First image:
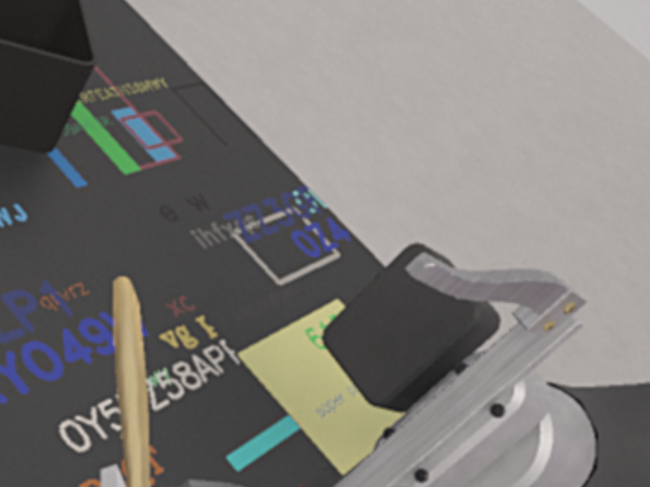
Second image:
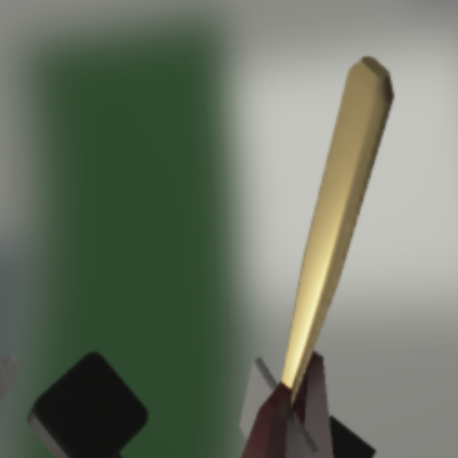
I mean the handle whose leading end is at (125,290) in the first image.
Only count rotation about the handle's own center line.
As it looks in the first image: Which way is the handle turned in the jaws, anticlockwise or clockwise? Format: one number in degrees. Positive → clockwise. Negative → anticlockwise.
-20

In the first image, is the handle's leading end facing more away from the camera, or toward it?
away

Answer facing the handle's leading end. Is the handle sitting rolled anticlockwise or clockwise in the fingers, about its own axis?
clockwise

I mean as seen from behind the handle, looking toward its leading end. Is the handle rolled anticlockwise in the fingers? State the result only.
yes
